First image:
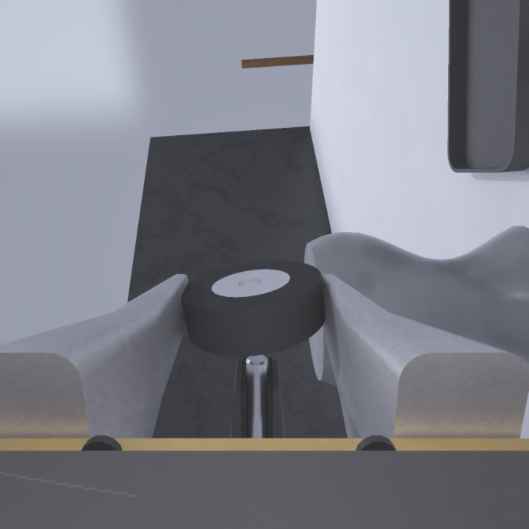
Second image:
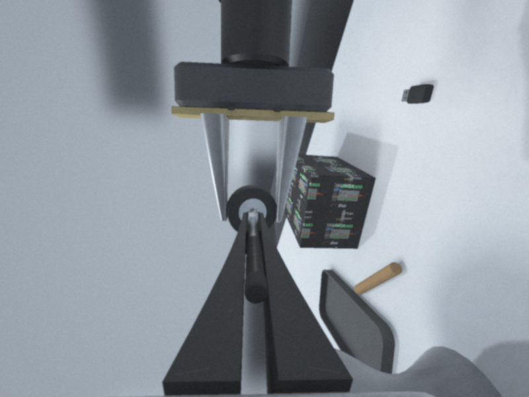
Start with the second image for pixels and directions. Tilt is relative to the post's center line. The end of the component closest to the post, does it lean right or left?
It leans right.

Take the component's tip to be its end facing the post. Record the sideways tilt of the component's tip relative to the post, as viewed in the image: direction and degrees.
Right, 8°

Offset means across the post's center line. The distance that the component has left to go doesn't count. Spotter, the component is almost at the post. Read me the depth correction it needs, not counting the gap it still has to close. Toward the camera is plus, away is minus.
-3.0 mm
